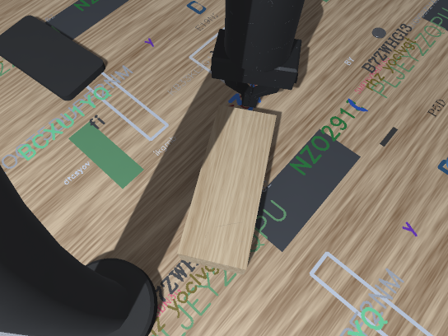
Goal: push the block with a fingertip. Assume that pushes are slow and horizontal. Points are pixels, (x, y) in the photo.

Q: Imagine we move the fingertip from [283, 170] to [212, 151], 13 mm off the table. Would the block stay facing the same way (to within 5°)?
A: No

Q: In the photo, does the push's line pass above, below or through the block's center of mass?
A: Above it

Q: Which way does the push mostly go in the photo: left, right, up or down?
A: left
